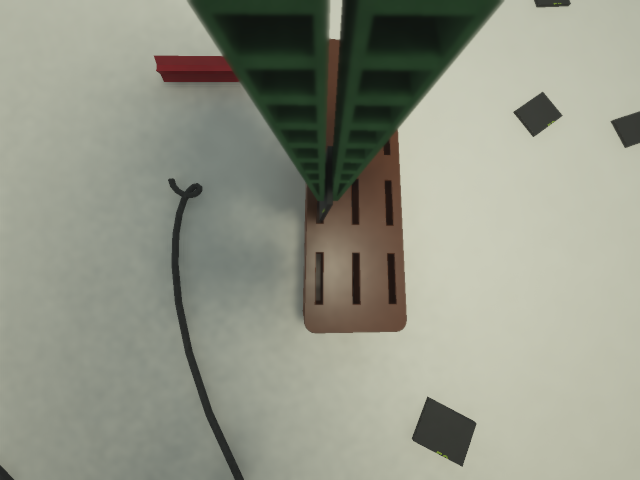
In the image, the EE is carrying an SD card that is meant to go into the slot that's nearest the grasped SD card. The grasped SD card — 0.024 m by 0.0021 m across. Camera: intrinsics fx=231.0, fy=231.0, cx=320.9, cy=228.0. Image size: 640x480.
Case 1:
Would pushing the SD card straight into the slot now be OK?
Yes. It's lined up and straight, so push it straight in.
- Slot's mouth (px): [320, 199]
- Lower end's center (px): [321, 198]
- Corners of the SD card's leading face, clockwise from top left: [319, 176], [323, 176], [323, 220], [319, 220]
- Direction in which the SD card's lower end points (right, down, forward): [-0.10, 0.16, 0.98]
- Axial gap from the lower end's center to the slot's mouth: 2.6 mm
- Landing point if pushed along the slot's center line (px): [321, 199]
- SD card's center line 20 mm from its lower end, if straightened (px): [326, 184]
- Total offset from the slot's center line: 0.5 mm
